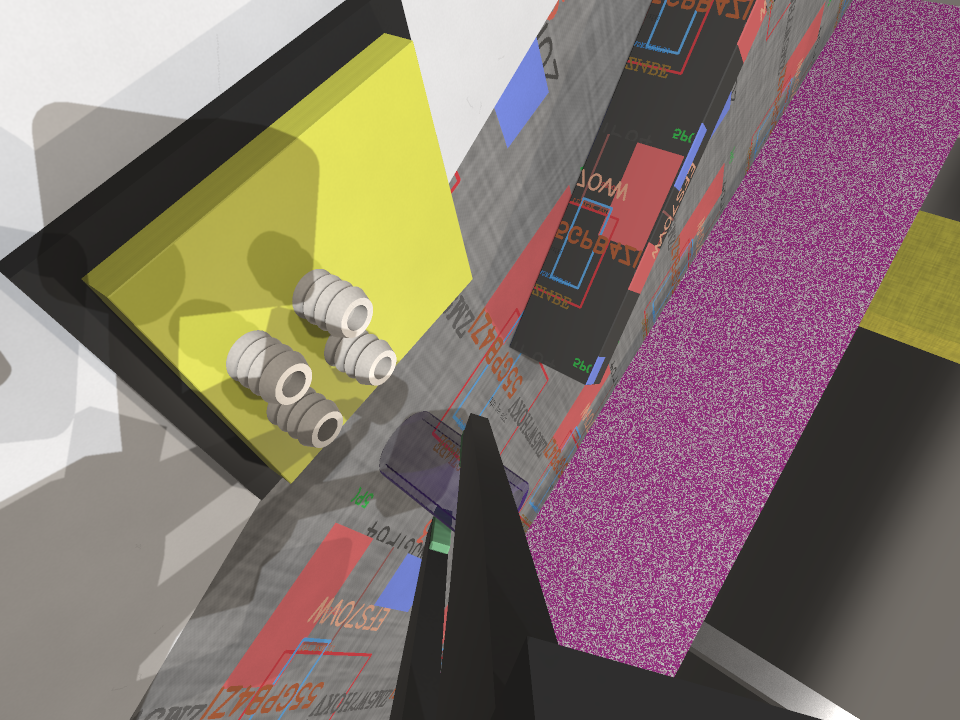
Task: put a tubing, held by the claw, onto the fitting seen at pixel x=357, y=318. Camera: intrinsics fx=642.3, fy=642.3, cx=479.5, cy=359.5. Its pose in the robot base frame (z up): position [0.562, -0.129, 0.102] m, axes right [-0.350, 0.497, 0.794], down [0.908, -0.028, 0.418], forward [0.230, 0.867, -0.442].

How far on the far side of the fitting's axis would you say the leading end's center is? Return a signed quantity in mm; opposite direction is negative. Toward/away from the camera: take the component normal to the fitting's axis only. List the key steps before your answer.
Leading end at (406, 443), fitting at (357, 318)
Gap along the axis ≈ 27.4 mm
Pushed straight on, it lands at (334, 397)
Its miss has a component of 22.3 px farther from the camera
Scale that way ≈ 2.18 px/mm
Offset = 22.3 / 2.18 = 10.2 mm
Answer: +10.2
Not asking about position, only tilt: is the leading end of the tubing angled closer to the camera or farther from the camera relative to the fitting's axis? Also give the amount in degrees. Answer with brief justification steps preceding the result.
If it were straight, the tubing would be seen about 62° from end-on
It's seen about 65° from end-on
Its rear end leans 65 - 62 = 3° farther from the camera, so its leading end points closer to the camera
Answer: 3° closer
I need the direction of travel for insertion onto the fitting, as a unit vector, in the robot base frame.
[0.00, 0.00, -1.00]
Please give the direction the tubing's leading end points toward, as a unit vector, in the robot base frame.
[-0.08, -0.01, -1.00]
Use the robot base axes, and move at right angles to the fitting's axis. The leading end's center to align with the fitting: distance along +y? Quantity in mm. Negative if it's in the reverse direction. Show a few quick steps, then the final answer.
Move down in the image ≈ -22.1 mm, along [0.93, -0.37, 0.00]
Move farther from the camera ≈ -10.3 mm, along [0.37, 0.93, 0.00]
y: -22.1 × -0.37 + -10.3 × 0.93 = -1.4 mm
Answer: -1.4
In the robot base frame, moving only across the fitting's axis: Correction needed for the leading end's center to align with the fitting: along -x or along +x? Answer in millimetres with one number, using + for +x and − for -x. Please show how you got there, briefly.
Move down in the image ≈ -22.1 mm, along [0.93, -0.37, 0.00]
Move farther from the camera ≈ -10.3 mm, along [0.37, 0.93, 0.00]
x: -22.1 × 0.93 + -10.3 × 0.37 = -24.4 mm
Answer: -24.4
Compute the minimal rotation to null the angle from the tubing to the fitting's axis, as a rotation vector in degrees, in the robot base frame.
[1, -5, 0]
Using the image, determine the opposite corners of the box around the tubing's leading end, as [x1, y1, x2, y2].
[378, 410, 432, 475]
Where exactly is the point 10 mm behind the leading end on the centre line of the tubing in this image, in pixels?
(434, 464)
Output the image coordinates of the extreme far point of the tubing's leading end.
(421, 449)
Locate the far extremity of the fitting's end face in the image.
(368, 325)
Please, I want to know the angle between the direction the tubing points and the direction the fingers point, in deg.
57
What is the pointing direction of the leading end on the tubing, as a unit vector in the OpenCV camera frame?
[-0.77, -0.49, 0.41]
